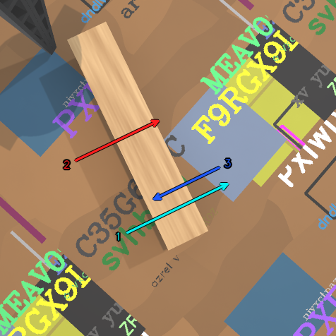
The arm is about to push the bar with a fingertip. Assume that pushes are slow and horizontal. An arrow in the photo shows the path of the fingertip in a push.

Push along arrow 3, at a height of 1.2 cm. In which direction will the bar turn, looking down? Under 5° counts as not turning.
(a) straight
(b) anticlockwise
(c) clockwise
c
